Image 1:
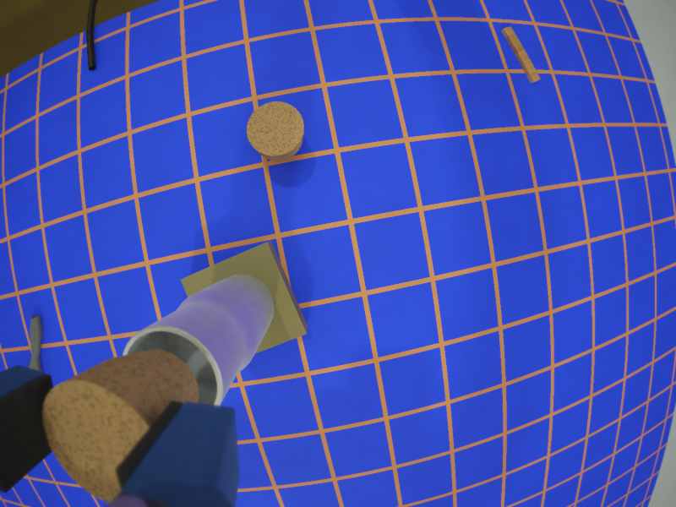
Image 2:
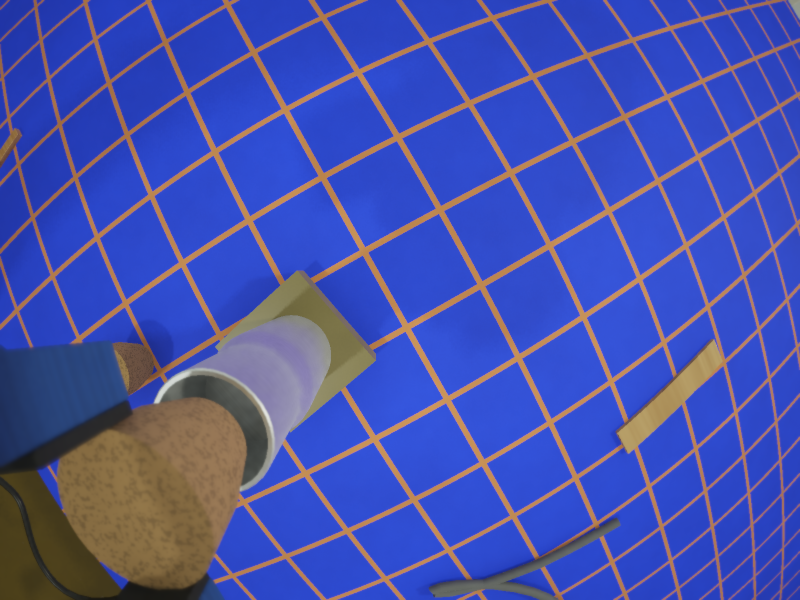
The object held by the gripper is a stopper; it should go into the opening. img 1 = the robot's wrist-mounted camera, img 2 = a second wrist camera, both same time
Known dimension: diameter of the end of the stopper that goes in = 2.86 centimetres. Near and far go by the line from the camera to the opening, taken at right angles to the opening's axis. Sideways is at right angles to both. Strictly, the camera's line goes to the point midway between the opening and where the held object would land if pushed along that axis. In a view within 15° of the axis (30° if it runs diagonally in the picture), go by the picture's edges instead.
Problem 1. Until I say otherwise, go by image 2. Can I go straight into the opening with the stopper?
Yes. It's lined up and straight, so push it straight in.
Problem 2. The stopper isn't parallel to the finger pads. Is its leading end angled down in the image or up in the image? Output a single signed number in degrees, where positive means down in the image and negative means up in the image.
0
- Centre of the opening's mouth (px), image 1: (168, 380)
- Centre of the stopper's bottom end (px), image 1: (162, 386)
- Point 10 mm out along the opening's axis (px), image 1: (154, 394)
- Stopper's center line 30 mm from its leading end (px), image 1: (109, 440)
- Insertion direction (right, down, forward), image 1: [-0.06, -0.05, 1.00]
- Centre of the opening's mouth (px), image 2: (208, 435)
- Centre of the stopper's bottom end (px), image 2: (202, 442)
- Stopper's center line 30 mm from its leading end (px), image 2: (139, 505)
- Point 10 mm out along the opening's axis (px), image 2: (192, 451)
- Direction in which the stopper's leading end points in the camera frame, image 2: [-0.06, -0.06, 1.00]
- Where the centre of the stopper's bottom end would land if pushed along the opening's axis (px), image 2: (209, 435)
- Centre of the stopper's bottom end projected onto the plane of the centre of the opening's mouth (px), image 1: (168, 380)
